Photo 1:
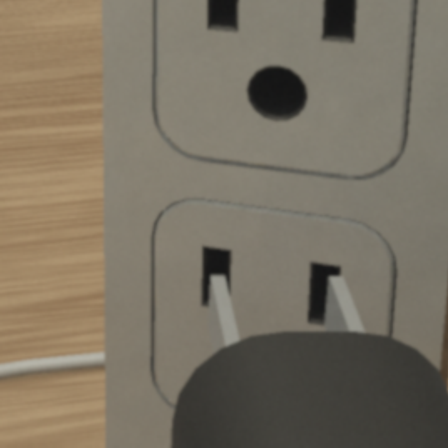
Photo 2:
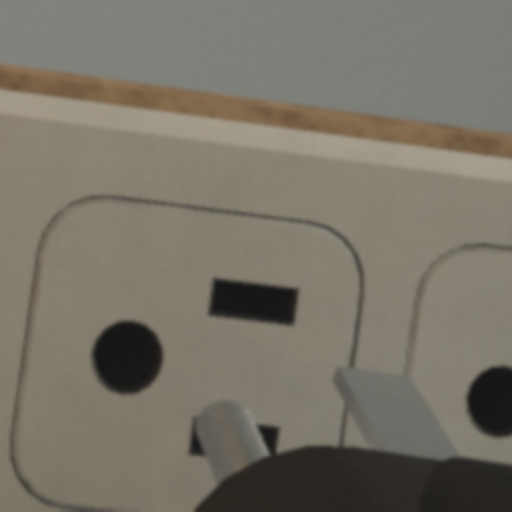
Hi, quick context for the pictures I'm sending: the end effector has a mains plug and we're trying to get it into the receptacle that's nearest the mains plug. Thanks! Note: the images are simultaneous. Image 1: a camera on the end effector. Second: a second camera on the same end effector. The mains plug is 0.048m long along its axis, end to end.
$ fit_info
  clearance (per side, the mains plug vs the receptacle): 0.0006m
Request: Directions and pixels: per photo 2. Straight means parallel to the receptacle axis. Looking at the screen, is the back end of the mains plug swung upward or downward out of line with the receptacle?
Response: downward
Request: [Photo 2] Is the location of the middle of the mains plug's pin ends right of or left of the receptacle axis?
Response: right
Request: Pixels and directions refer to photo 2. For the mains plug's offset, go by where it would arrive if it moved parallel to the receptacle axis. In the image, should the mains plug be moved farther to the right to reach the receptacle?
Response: No
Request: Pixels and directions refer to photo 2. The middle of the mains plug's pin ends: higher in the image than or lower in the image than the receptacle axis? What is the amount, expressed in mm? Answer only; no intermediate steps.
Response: lower, 2.6 mm
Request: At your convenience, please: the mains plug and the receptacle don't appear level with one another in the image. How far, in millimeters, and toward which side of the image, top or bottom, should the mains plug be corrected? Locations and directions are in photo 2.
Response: Toward the top, 2.6 mm
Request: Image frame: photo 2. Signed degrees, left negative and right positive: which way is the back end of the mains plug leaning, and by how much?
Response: -4°
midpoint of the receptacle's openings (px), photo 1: [267, 323]
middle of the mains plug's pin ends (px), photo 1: [271, 338]
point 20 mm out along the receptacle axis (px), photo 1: [238, 430]
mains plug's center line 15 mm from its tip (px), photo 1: [296, 432]
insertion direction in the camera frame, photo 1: [0.30, -0.30, 0.91]
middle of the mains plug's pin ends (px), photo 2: [289, 430]
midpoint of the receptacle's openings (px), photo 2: [189, 364]
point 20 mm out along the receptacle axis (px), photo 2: [274, 440]
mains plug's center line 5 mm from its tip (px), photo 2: [308, 469]
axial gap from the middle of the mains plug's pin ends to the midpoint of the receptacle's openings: 10.6 mm
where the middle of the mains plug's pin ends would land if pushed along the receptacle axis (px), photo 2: [243, 391]
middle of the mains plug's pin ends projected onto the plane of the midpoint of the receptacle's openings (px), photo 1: [285, 287]
